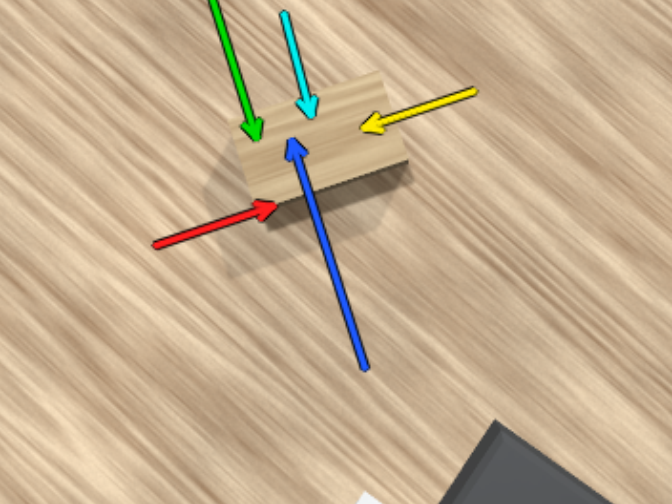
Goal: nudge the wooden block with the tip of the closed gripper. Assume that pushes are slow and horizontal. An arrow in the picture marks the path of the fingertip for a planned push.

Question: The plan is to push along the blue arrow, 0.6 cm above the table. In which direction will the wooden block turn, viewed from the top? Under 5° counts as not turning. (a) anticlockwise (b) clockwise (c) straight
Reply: b
